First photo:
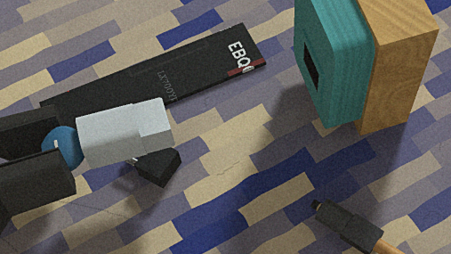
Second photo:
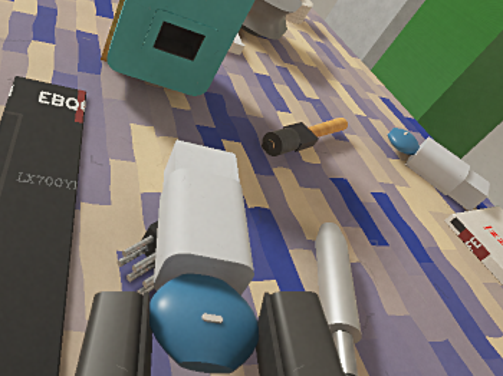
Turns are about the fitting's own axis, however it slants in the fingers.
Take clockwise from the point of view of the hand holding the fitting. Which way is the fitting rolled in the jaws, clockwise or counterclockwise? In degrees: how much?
17 deg clockwise
